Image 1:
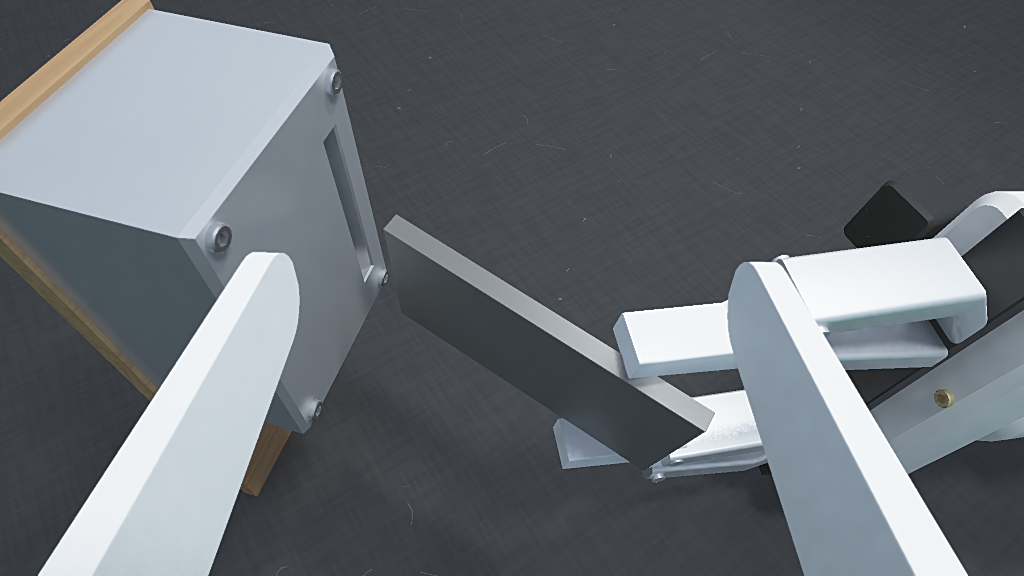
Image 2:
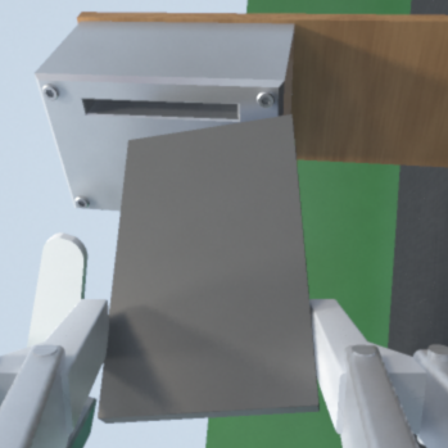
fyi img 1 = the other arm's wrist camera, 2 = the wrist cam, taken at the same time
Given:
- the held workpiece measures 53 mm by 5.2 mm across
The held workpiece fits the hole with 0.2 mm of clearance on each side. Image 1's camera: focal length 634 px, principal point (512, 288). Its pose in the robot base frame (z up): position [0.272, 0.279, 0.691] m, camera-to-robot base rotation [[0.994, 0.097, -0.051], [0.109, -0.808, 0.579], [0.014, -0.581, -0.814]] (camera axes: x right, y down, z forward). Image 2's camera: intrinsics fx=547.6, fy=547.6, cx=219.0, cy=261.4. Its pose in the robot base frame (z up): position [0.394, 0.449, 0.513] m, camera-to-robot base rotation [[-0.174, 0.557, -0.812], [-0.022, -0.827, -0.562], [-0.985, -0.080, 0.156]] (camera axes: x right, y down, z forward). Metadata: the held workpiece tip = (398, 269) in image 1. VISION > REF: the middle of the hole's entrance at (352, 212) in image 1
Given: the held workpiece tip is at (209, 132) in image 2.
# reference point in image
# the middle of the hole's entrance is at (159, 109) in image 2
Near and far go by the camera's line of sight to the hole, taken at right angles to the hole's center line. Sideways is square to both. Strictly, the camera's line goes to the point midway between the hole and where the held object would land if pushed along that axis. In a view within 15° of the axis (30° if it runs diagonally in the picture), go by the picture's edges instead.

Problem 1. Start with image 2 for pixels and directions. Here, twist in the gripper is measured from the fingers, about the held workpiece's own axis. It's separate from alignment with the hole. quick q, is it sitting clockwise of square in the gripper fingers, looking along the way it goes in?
no
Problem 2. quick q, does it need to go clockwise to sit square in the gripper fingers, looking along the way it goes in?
yes
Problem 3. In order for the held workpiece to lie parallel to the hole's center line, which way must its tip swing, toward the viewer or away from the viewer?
Away
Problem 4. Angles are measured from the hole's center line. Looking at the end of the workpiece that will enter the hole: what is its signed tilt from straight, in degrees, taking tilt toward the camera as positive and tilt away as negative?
11°
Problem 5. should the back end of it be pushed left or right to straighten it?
left
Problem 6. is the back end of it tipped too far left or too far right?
right
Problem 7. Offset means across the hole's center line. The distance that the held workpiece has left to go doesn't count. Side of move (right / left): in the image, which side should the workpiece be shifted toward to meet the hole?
Left
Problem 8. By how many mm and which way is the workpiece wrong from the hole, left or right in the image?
17.8 mm right
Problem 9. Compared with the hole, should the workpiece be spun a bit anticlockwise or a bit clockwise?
clockwise
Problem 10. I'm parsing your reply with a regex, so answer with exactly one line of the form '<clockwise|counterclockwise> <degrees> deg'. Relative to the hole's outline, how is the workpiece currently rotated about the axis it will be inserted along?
counterclockwise 8 deg
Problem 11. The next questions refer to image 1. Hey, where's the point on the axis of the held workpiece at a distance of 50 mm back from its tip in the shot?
(546, 363)
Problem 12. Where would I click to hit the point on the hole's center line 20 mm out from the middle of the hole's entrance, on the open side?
(422, 229)
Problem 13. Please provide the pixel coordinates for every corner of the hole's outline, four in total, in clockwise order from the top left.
(335, 126), (372, 265), (365, 280), (324, 142)
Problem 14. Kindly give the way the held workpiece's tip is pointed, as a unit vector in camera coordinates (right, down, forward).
[-0.84, -0.52, 0.18]
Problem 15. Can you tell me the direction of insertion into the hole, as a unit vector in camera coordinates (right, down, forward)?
[-0.96, -0.24, 0.15]
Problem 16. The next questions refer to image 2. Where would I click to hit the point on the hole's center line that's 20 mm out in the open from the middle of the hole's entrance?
(144, 141)
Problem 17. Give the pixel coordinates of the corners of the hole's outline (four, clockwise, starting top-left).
(83, 99), (237, 105), (238, 120), (86, 114)
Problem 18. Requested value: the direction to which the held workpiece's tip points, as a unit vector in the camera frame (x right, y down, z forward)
[0.00, -0.86, 0.50]
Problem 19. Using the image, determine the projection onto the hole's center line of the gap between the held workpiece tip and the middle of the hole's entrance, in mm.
11.1 mm
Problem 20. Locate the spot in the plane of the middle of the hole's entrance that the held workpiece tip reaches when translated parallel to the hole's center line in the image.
(215, 115)
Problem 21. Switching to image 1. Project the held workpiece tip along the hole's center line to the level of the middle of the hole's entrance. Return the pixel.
(362, 260)
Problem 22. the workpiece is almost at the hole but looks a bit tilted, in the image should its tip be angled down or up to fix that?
its tip should be angled down.
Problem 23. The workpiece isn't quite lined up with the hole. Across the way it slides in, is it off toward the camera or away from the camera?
away
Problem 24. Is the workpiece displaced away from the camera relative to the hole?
Yes
